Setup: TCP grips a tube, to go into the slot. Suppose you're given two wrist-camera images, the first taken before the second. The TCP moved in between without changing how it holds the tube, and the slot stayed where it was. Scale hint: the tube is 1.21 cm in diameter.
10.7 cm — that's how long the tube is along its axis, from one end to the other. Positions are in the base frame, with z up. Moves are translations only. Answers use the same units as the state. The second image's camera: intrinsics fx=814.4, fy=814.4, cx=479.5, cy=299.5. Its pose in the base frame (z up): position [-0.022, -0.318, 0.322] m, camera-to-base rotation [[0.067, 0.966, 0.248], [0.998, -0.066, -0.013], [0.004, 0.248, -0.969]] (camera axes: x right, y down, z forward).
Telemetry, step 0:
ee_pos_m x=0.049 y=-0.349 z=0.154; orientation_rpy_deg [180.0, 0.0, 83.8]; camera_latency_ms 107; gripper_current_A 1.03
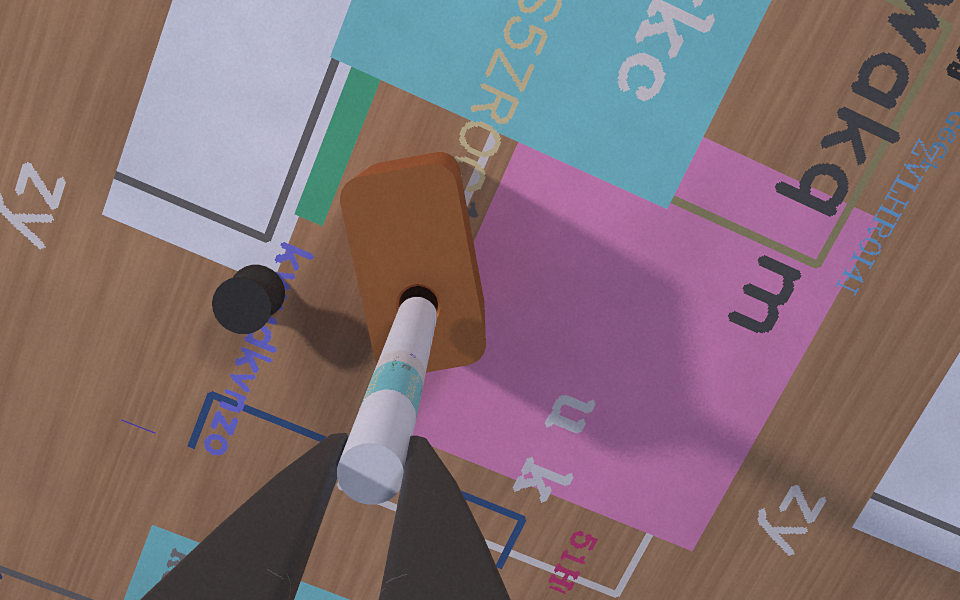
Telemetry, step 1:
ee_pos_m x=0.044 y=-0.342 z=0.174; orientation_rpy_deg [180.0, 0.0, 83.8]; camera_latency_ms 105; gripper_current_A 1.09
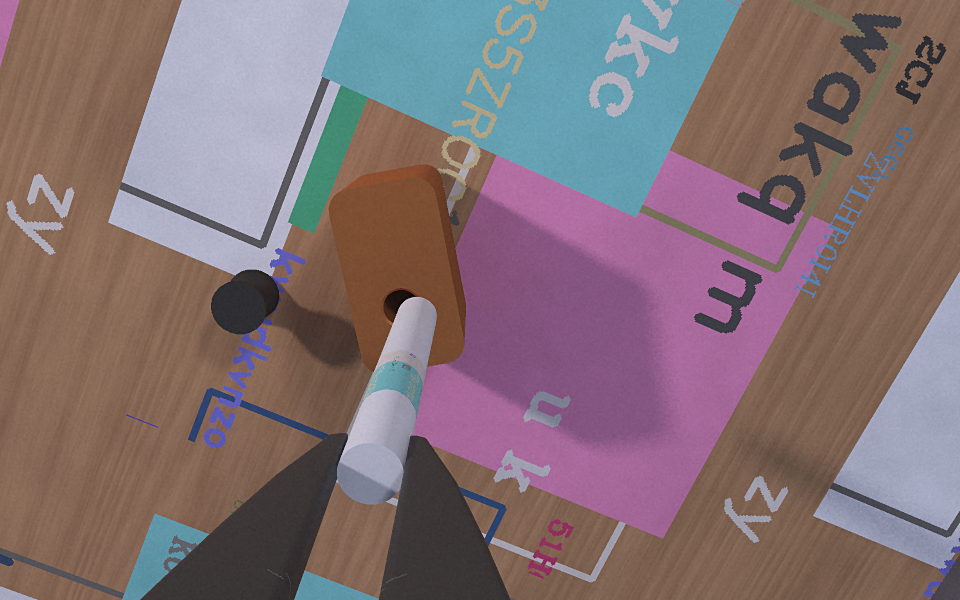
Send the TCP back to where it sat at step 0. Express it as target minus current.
x=0.005 y=-0.007 z=-0.020
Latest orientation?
[180.0, 0.0, 83.8]
